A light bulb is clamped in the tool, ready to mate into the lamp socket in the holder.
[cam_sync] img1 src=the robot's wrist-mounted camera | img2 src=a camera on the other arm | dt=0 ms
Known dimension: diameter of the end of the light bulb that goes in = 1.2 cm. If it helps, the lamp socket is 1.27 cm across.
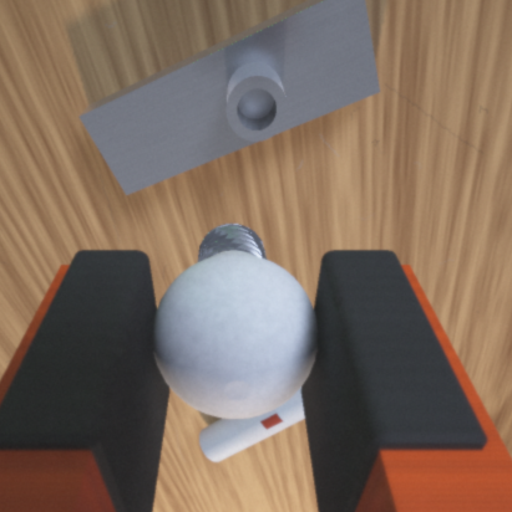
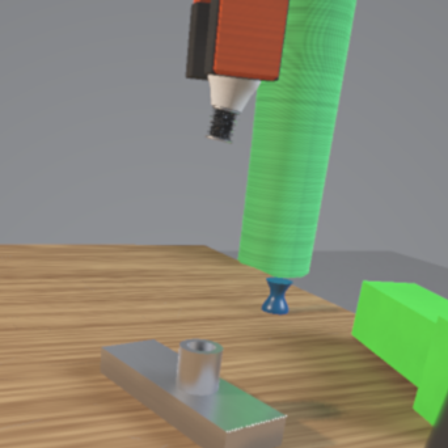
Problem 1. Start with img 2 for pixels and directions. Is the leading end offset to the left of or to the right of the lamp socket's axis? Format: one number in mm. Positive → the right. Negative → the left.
-2
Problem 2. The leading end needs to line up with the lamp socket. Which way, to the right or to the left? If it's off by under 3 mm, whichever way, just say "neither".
neither
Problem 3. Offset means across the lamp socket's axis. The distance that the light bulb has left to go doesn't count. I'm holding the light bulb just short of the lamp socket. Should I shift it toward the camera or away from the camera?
I should shift it toward the camera.
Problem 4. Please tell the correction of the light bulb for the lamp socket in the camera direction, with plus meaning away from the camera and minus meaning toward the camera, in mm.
-7 mm
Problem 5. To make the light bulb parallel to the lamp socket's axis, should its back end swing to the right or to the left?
left
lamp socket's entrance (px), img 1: (256, 110)
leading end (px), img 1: (231, 253)
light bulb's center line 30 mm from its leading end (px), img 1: (236, 358)
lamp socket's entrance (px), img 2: (201, 346)
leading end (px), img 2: (218, 140)
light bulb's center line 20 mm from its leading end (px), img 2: (231, 86)
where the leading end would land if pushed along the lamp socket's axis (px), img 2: (197, 340)
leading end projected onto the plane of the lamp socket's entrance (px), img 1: (233, 109)
